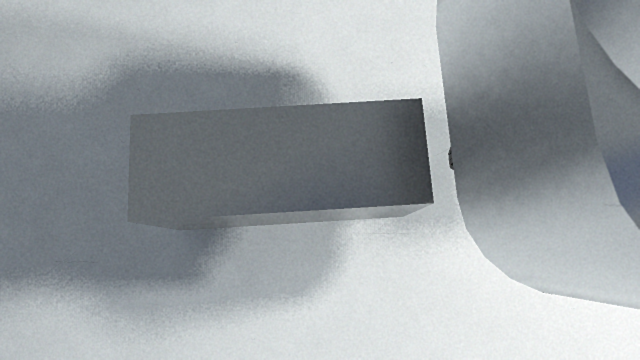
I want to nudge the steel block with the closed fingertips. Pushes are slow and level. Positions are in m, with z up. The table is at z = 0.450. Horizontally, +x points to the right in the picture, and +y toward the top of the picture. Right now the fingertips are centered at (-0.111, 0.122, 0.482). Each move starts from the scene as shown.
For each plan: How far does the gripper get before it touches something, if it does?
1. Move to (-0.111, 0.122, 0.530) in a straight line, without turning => All the way
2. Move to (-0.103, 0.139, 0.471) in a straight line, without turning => All the way
